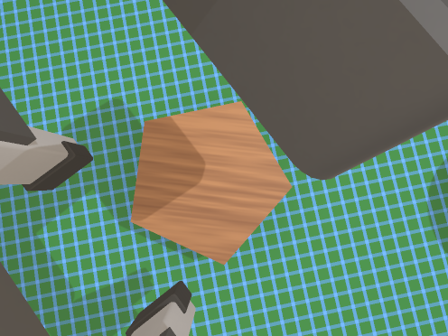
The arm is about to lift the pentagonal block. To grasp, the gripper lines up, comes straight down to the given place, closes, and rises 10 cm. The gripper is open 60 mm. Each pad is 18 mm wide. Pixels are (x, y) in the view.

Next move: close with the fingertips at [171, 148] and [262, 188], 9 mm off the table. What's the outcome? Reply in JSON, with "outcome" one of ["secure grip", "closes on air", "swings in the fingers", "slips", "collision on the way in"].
{"outcome": "collision on the way in"}
